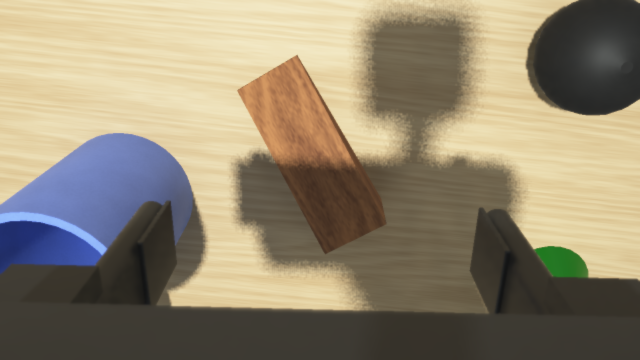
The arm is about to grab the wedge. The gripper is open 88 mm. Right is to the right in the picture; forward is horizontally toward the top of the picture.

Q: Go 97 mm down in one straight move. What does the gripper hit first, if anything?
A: Nothing
